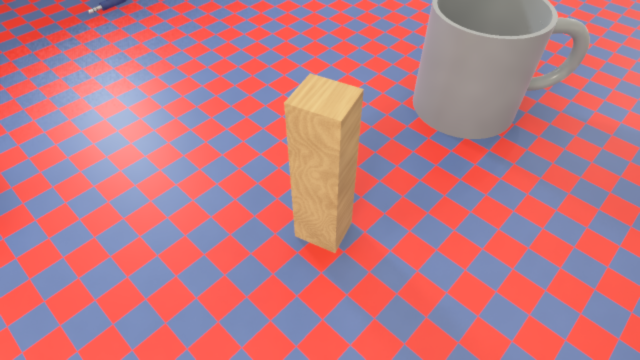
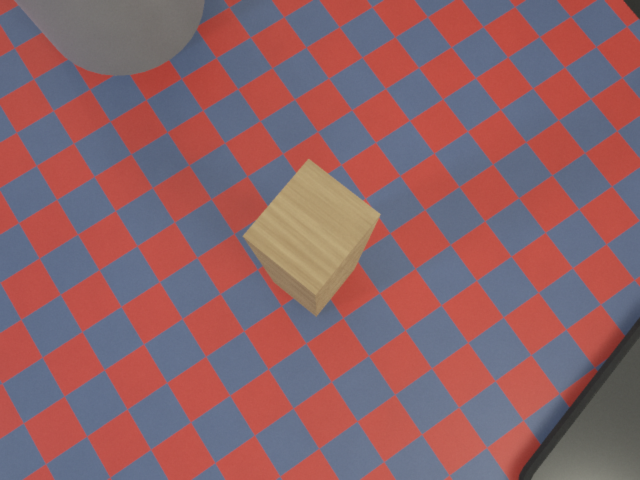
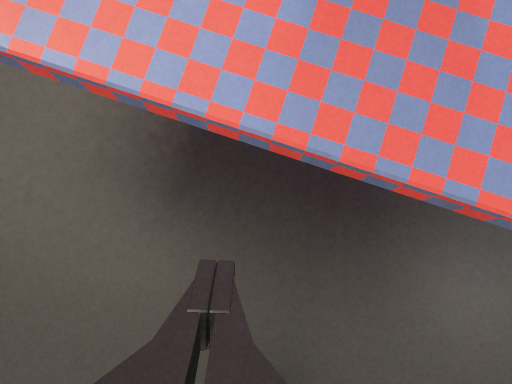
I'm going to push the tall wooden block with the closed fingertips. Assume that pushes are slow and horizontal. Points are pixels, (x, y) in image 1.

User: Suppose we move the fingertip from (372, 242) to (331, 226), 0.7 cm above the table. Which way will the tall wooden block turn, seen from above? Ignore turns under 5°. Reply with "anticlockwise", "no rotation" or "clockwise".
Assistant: no rotation
